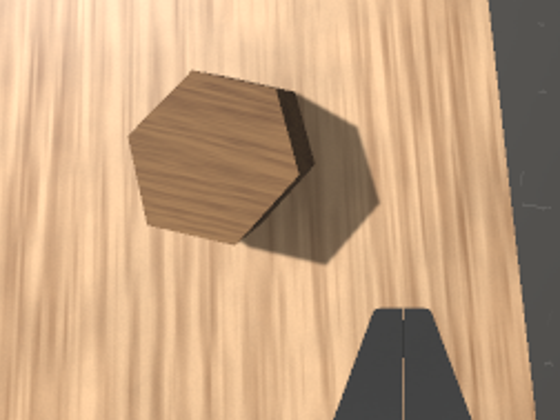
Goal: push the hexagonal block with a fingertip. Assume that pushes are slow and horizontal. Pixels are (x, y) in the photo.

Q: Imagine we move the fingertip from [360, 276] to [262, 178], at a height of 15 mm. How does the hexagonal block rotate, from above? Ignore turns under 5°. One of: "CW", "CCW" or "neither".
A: neither
